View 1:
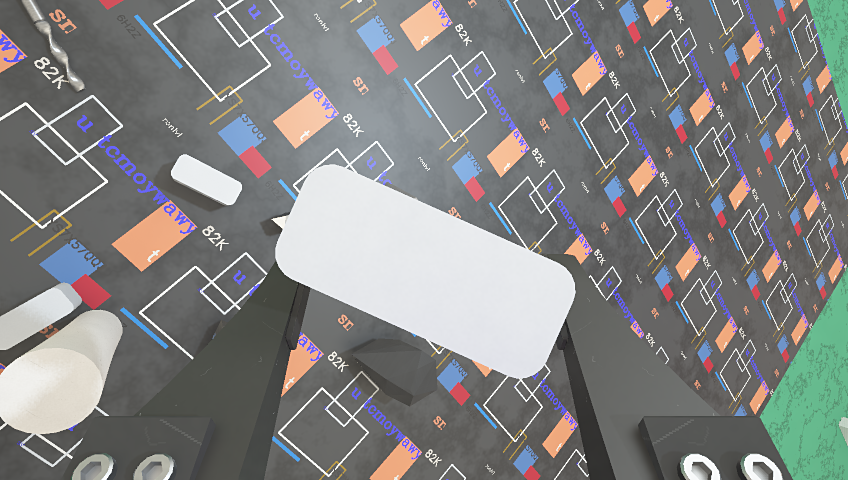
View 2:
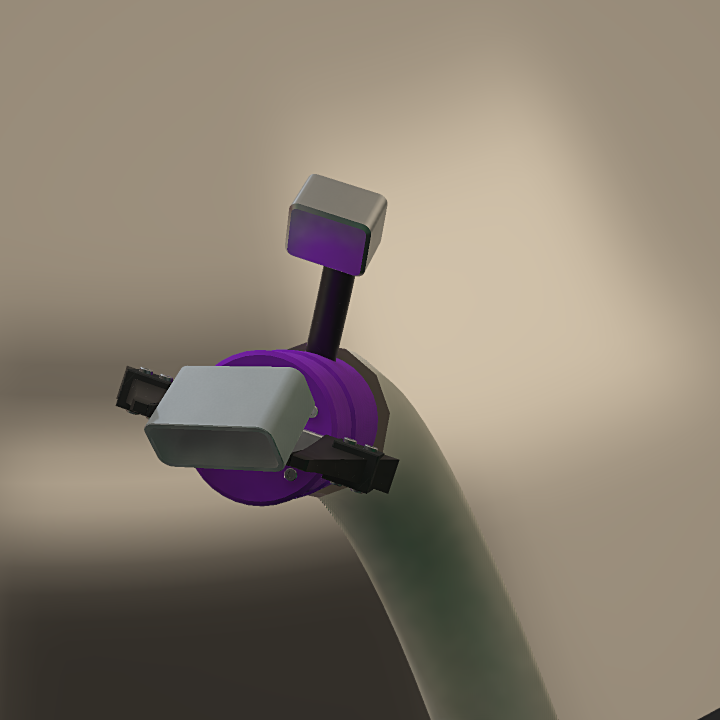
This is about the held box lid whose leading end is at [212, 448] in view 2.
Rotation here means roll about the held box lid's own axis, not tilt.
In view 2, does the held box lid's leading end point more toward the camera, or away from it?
toward
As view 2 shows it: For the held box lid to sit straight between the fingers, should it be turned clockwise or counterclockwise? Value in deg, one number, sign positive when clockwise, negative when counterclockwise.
+24
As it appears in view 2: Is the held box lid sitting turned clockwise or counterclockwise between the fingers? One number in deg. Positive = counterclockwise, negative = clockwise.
+24
